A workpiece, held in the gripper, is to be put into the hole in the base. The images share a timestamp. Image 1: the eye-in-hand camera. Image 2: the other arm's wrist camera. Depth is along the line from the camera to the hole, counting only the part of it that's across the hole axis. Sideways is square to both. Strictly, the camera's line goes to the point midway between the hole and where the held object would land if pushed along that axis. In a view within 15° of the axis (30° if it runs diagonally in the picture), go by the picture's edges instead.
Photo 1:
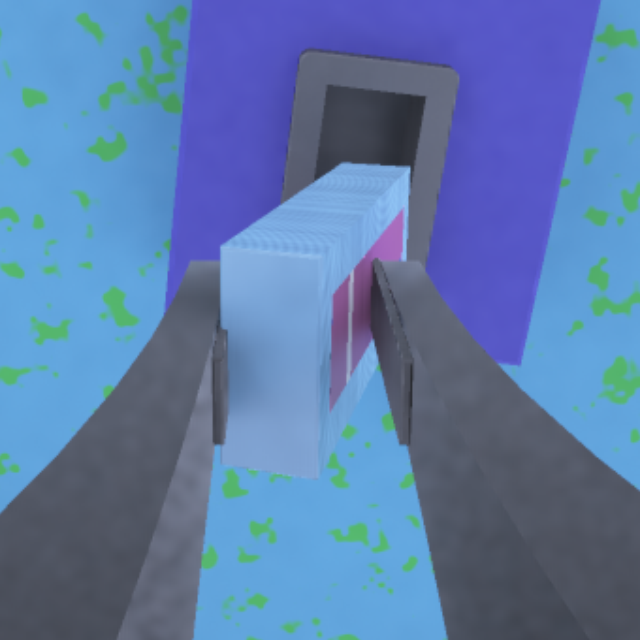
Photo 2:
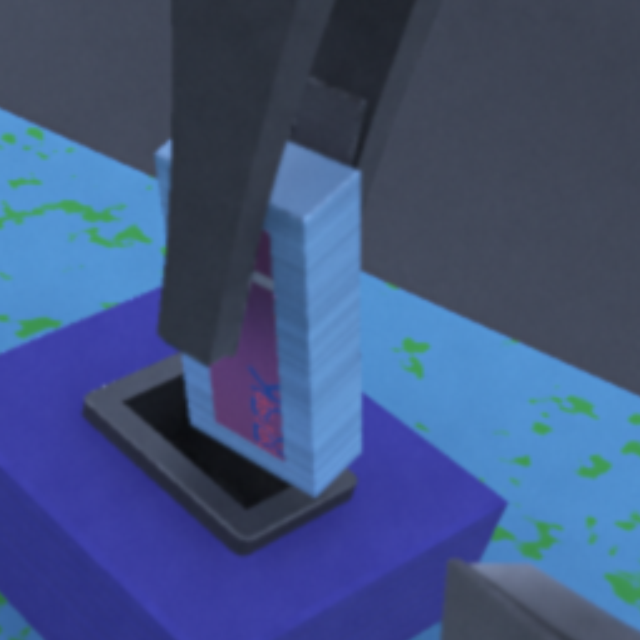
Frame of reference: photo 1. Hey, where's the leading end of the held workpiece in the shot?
x=373, y=238
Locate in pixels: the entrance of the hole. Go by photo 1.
x=363, y=178
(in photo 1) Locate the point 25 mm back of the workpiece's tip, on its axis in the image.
x=340, y=279
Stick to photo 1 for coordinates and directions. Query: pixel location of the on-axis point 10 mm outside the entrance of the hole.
x=368, y=195
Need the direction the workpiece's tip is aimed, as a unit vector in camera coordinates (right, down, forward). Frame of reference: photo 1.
[0.29, -0.18, 0.94]
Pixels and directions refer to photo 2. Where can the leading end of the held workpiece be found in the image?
x=273, y=439
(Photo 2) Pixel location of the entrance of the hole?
x=218, y=436
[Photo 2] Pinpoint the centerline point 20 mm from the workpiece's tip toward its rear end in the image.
x=268, y=357
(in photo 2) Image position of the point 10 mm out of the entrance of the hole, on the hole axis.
x=230, y=391
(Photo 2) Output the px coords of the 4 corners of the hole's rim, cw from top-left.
x=121, y=401, x=192, y=368, x=319, y=472, x=246, y=510
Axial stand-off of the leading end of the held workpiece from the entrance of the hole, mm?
5.0 mm
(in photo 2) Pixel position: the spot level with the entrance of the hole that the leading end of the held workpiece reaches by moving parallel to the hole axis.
x=267, y=461
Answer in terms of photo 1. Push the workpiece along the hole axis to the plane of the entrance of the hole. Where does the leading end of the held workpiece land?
x=371, y=228
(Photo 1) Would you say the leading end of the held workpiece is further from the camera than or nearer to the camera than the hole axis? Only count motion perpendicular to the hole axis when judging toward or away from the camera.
further
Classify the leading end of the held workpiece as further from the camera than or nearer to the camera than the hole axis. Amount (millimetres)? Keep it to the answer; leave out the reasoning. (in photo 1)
9.2 mm further
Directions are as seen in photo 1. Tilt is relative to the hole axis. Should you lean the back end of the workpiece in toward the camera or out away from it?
away
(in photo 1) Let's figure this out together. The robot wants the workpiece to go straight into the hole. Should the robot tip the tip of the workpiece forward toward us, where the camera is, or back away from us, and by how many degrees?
Forward toward us, 10 degrees.
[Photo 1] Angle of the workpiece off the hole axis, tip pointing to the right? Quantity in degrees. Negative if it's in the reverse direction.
14
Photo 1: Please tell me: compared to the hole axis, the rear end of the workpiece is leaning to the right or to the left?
left
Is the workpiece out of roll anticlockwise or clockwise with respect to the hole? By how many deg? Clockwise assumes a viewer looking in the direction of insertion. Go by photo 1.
7° anticlockwise
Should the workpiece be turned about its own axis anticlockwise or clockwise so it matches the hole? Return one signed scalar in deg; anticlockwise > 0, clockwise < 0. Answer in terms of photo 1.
-7
